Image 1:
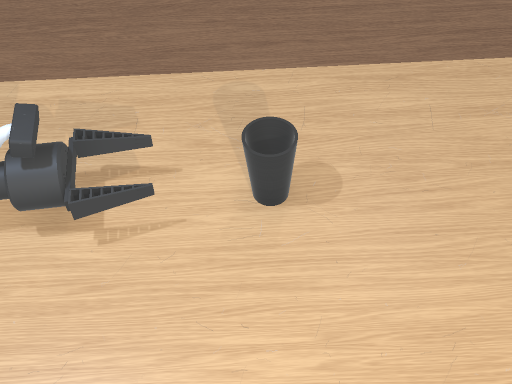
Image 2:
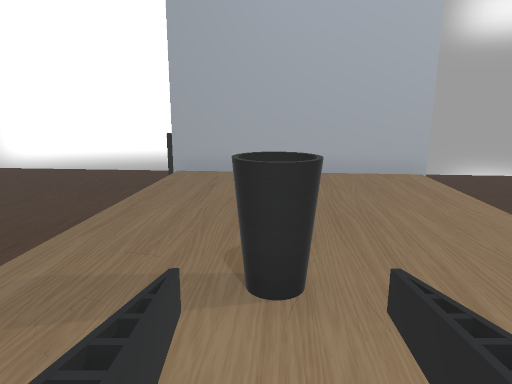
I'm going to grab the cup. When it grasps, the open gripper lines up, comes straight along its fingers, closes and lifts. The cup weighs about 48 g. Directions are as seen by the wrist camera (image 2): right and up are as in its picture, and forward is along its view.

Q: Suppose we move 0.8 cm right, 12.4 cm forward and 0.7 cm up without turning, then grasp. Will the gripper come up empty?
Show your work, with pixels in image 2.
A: Open fingertips: (230, 228) and (332, 228)
Their height above the table: 4.4 cm
Way in: clear.
The fingers overlap it by 2.0 cm from their tips.
Width at the pads: 5.0 cm
Once gripped, the pads press on it about 10° from head-on.
Weight: about 48 g
Center of mass: (276, 224)
The pads can hold that.
Answer: No.
